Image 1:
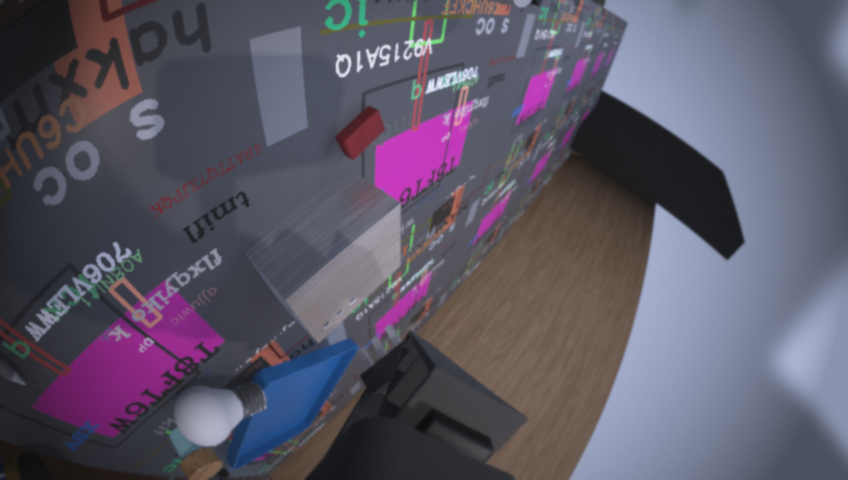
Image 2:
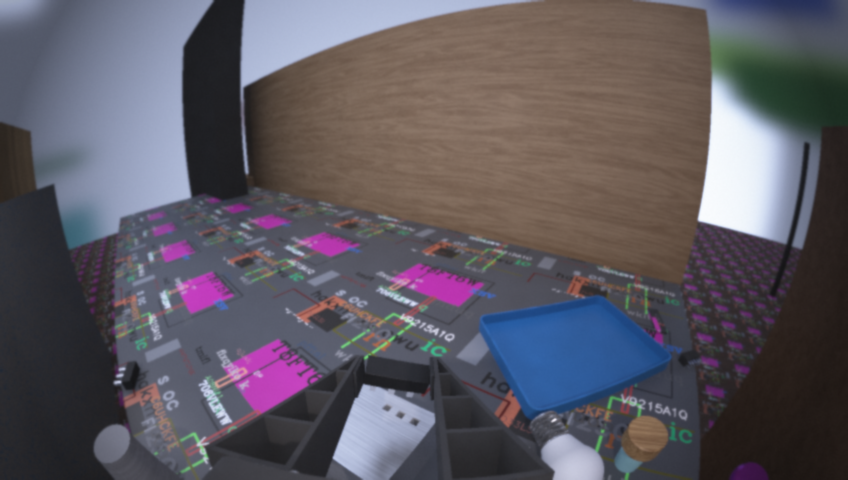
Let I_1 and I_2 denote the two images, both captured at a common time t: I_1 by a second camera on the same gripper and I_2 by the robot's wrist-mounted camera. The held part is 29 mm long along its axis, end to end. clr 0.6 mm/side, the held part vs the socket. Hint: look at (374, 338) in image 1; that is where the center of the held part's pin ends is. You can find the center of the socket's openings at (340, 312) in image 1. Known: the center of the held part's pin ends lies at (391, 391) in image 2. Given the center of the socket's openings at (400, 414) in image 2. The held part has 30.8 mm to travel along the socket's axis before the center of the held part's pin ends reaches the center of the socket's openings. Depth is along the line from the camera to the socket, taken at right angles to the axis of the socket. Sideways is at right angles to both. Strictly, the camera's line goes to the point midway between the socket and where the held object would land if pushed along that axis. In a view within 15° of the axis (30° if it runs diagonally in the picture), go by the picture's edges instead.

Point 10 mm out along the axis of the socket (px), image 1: (350, 322)
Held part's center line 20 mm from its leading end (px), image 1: (390, 365)
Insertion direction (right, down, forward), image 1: [-0.77, -0.54, 0.34]
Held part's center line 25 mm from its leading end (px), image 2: (397, 372)
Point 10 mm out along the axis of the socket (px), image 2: (399, 406)
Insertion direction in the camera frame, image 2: [0.00, 0.94, 0.34]
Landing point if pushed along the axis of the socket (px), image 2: (393, 419)
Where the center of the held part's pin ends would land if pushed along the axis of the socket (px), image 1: (340, 307)
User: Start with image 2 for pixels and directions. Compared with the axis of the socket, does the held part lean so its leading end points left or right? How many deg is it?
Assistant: Left, 11.4°
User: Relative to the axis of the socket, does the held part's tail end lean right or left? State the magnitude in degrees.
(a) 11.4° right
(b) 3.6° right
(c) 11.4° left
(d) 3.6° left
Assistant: a
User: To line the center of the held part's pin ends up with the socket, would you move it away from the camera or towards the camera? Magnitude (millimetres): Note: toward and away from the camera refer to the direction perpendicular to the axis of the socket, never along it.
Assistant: Away, 3.9 mm
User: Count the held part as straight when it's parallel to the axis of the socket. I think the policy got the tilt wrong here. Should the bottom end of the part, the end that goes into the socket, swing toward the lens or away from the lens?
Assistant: toward
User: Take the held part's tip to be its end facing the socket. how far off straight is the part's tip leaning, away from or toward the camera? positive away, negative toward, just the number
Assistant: +14.6°
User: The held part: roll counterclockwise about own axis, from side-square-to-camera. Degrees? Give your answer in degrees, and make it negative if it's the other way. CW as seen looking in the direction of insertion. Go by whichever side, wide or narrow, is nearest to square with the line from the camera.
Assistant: 10.8
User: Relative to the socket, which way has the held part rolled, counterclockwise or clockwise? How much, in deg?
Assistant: Counterclockwise, 31.7°
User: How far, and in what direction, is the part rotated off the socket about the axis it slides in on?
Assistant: 31.7 degrees counterclockwise
